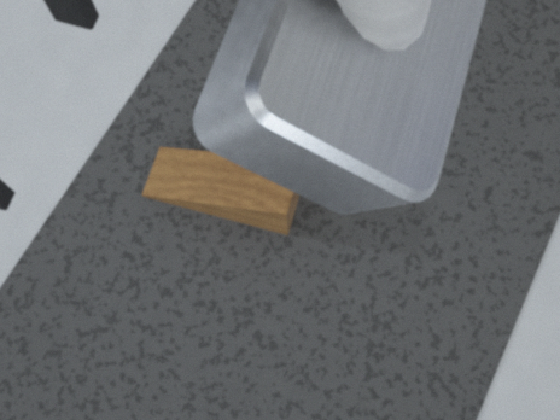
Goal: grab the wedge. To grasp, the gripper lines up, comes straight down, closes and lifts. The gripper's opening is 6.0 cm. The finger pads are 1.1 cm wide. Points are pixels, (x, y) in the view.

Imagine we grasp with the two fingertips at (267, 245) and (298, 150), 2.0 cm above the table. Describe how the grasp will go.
It's held firmly, and lifts cleanly.
